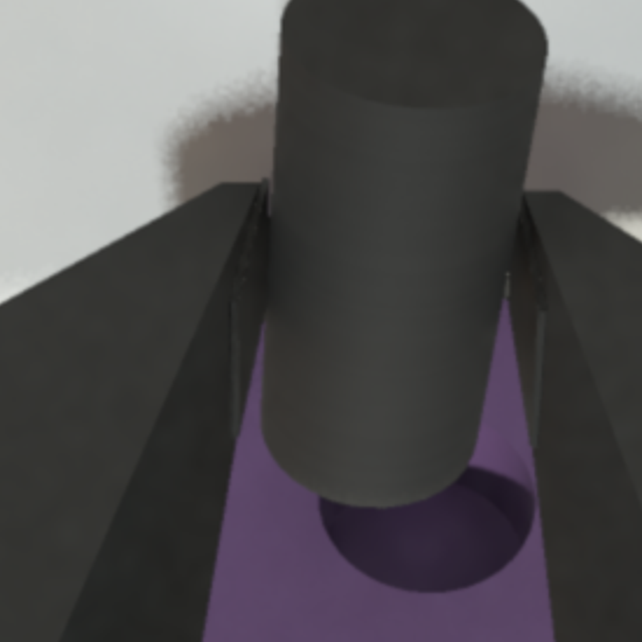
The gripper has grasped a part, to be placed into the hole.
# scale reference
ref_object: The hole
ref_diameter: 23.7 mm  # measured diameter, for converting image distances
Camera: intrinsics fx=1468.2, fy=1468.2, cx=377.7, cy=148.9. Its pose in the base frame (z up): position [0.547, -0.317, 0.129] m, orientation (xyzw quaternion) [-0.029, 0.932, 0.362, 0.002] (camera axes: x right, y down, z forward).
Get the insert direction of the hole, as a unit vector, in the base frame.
[-0.04, 1.00, 0.00]
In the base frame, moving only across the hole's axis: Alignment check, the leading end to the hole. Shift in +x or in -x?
-x
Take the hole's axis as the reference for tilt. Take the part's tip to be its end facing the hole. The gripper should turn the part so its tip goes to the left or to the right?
So the tip goes to the right.
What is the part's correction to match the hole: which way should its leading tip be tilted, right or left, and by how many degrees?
Right, 4 degrees
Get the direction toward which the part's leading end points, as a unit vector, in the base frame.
[0.03, 1.00, 0.10]
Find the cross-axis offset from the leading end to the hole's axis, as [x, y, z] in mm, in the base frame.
[-6.4, -0.3, 0.7]
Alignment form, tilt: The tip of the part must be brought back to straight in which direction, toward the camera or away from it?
The tip must be brought back 6° away from the camera.
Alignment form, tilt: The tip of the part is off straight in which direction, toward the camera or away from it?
The tip is off straight by 6° toward the camera.
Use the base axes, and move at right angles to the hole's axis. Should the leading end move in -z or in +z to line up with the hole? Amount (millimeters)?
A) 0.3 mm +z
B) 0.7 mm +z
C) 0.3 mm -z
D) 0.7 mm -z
B
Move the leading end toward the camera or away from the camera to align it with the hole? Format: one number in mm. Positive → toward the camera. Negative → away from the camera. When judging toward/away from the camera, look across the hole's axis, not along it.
0.6
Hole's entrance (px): [426, 495]
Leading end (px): [369, 420]
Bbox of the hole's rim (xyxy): [318, 408, 535, 592]
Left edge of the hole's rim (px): [318, 491]
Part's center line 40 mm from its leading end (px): [406, 106]
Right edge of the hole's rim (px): [535, 500]
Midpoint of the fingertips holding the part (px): [389, 240]
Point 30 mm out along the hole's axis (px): [438, 313]
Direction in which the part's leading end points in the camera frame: [-0.08, 0.80, 0.60]
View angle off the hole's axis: 34°
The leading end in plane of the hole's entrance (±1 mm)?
No
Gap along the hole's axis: 12.2 mm
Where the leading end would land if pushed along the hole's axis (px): [368, 488]
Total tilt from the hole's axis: 7°
